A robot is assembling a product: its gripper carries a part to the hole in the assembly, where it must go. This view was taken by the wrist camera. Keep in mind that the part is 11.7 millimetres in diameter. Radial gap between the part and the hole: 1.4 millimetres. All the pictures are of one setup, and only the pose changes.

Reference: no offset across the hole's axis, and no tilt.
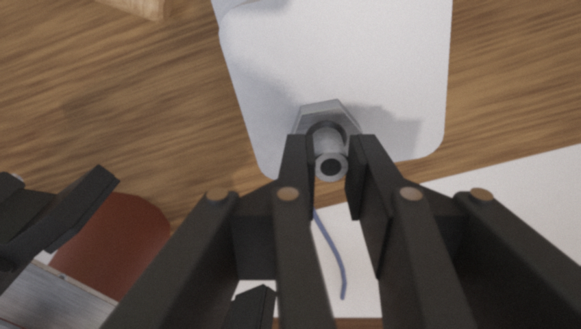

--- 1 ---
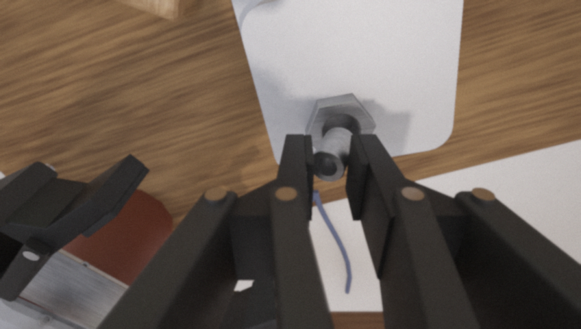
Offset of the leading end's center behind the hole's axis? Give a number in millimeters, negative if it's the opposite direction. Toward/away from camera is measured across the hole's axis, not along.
-1

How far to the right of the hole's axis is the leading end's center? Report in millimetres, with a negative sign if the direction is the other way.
-1
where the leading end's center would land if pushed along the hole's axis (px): (336, 131)
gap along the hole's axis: 9 mm

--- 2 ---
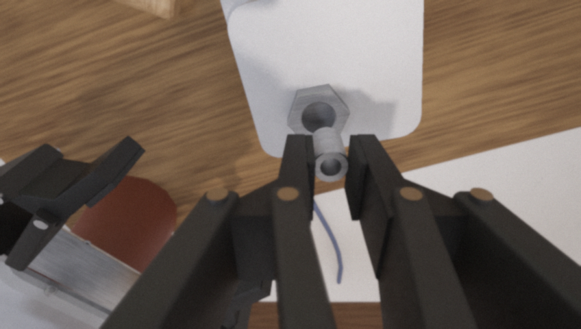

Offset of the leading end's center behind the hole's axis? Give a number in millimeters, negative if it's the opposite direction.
-1

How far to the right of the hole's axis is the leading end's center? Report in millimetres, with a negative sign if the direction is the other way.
+1
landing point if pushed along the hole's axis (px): (321, 116)
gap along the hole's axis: 23 mm

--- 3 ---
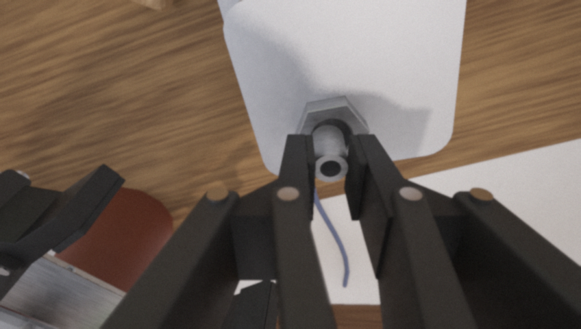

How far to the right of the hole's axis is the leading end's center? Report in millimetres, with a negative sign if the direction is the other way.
-2
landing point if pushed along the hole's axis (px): (327, 138)
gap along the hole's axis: 0 mm

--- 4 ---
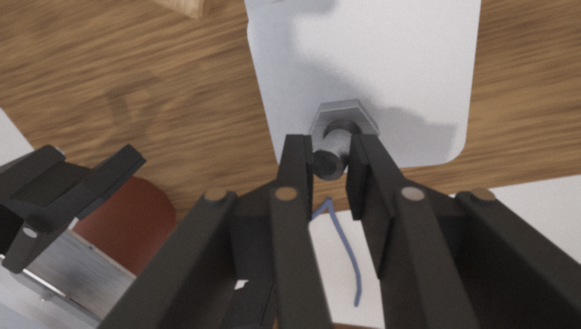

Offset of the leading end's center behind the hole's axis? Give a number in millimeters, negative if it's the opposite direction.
0

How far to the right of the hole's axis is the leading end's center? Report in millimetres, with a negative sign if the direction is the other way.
-1
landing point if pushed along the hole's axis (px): (340, 138)
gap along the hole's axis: 5 mm

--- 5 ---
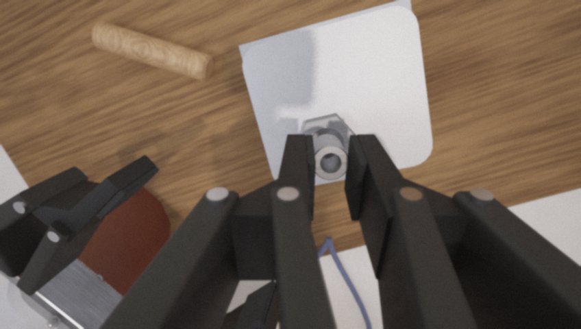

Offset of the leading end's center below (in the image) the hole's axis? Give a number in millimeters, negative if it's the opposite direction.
-4

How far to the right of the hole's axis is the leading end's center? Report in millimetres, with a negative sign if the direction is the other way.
0
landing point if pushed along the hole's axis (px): (326, 137)

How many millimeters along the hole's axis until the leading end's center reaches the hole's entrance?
Hard to tell from nearly end-on: probably 9 to 24 mm. A look from the side would settle it.

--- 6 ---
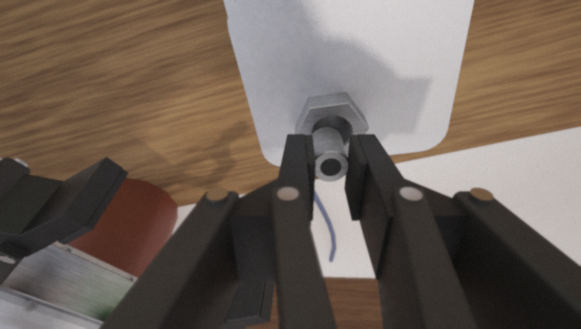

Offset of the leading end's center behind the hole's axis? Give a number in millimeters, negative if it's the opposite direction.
+1

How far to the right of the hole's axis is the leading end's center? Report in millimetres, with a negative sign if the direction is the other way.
-2
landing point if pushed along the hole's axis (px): (325, 136)
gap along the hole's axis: 3 mm

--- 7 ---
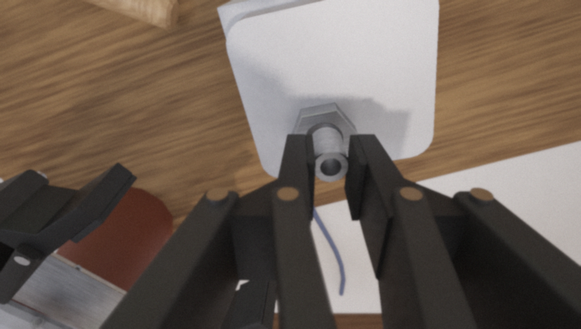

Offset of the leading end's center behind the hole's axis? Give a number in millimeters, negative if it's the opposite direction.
-5
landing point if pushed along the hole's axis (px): (323, 129)
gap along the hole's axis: 10 mm
